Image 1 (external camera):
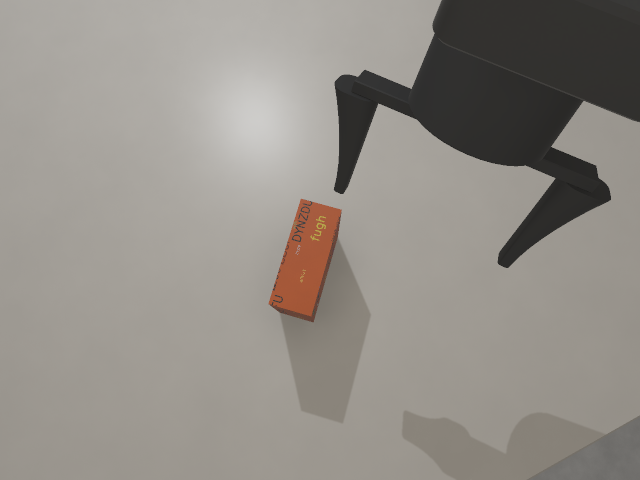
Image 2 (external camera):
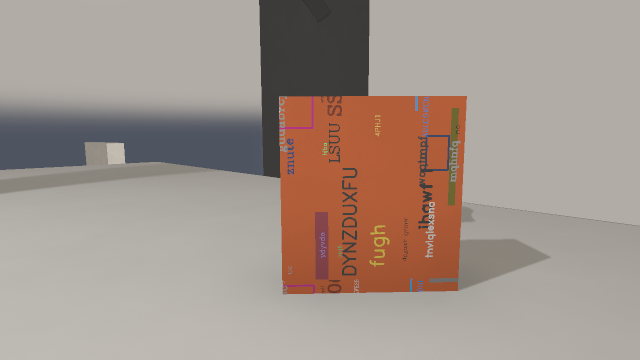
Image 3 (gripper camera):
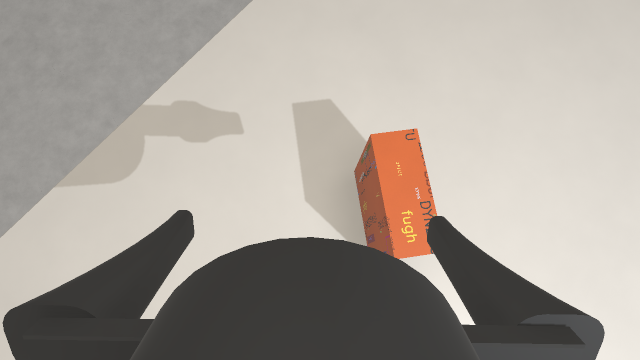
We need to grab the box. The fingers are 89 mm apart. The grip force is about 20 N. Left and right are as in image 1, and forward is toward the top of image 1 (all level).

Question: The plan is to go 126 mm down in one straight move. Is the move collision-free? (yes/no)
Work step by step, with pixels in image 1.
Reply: Path of the gripper's tip: (420, 223) to (387, 263)
Height above the table: 154 mm to 28 mm
After 67 mm, a finger hits the box at (340, 214).
Answer: no
